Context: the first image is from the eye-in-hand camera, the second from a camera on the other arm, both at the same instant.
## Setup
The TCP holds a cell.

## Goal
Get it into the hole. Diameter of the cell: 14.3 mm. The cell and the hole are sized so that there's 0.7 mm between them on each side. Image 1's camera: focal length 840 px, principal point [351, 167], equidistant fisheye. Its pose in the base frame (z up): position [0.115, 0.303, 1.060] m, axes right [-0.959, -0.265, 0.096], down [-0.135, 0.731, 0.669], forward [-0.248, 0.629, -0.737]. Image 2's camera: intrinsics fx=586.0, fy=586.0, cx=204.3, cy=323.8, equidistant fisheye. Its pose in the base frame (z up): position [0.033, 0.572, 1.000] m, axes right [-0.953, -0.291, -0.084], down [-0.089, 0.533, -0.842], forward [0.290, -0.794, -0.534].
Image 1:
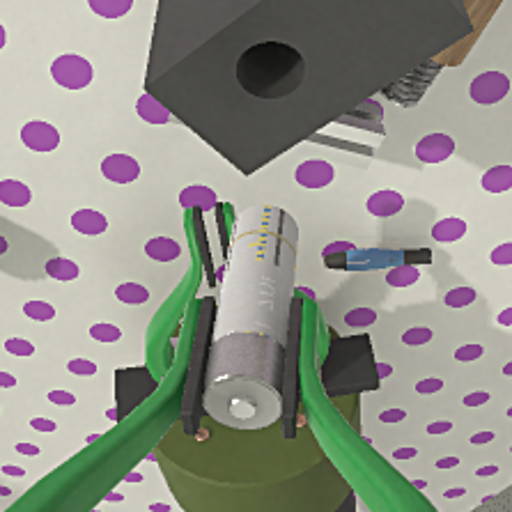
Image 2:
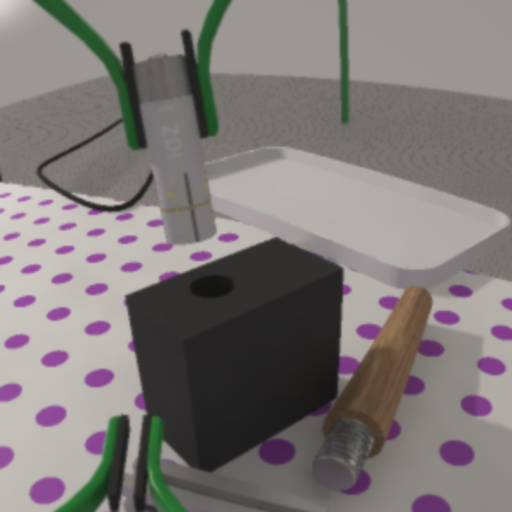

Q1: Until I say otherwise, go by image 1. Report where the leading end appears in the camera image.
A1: [265, 230]

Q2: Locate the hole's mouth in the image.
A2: [270, 70]

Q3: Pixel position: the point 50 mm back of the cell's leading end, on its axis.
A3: [242, 404]

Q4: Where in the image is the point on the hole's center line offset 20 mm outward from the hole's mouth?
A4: [272, 127]

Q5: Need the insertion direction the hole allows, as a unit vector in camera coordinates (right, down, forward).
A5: [-0.10, -0.67, 0.74]

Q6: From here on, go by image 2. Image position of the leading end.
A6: [191, 237]

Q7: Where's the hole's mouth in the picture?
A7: [212, 286]

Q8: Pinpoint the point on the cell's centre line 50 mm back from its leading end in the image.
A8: [158, 59]

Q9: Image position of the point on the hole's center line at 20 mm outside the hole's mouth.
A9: [207, 231]

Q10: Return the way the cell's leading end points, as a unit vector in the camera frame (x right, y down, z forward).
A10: [0.17, 0.91, 0.37]

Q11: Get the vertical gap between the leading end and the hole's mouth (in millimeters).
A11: 27.9 mm

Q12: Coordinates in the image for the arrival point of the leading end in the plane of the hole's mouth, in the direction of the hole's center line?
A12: [200, 322]

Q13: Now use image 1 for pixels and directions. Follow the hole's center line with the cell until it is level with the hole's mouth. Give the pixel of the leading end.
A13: [263, 146]

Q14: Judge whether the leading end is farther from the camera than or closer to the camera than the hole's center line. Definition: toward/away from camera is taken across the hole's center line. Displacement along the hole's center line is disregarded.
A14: farther

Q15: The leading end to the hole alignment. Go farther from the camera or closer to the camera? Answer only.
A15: closer

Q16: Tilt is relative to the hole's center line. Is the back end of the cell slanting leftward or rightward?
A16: It slants leftward.

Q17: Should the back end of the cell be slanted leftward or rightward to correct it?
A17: It should be slanted rightward.

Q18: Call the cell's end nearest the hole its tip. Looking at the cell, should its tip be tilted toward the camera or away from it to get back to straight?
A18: toward

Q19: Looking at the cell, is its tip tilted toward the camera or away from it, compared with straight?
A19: away

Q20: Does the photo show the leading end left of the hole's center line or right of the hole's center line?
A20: left

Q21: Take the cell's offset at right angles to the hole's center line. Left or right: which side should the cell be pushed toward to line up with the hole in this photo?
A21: right
